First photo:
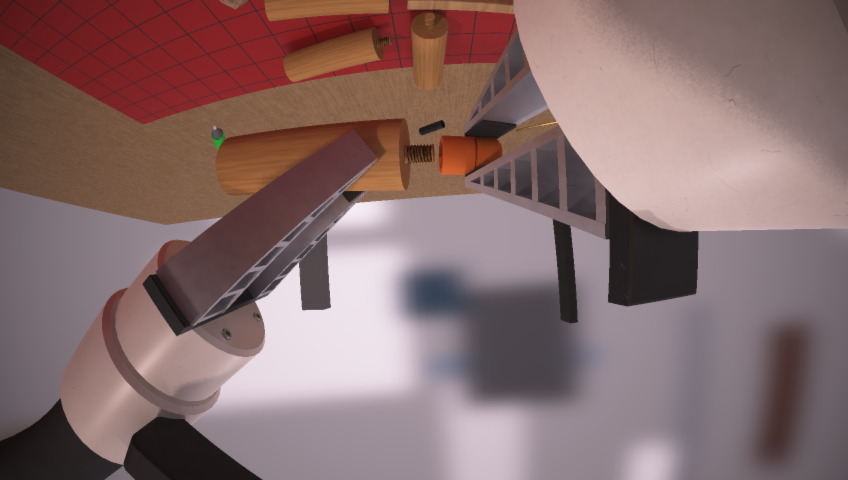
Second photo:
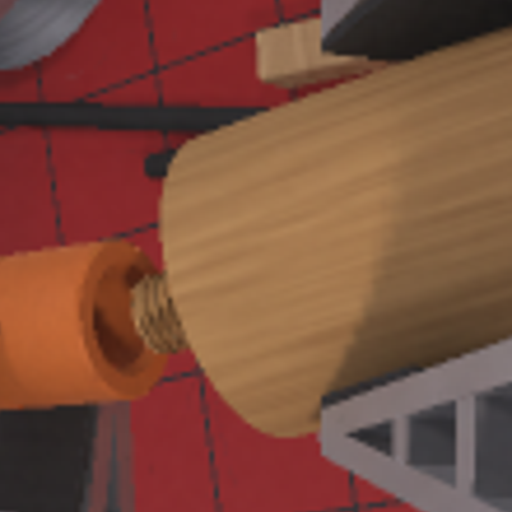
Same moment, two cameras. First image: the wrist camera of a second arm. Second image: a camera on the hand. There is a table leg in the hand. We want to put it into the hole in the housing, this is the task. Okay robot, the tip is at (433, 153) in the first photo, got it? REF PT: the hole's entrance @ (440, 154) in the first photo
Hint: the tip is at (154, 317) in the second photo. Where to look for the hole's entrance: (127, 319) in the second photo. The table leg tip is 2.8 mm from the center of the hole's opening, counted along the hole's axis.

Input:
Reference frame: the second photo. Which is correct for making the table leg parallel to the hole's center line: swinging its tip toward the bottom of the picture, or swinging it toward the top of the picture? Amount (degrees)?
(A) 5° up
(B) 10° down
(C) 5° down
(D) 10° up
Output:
D
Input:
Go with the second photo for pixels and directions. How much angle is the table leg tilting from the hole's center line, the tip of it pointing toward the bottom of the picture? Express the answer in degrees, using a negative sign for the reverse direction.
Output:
10
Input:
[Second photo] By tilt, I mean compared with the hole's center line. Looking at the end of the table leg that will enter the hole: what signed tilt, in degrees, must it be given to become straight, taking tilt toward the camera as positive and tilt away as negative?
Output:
-2°
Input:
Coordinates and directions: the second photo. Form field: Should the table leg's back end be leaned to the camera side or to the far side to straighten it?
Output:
The back end should be leaned 2° to the camera side.
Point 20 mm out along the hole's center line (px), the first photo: (391, 154)
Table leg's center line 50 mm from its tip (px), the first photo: (317, 158)
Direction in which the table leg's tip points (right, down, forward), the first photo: [1.00, 0.00, -0.10]
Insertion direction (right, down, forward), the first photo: [1.00, 0.00, 0.09]
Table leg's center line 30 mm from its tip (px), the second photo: (430, 229)
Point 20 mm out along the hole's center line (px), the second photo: (305, 300)
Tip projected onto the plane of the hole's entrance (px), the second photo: (130, 319)
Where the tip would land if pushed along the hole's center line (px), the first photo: (440, 153)
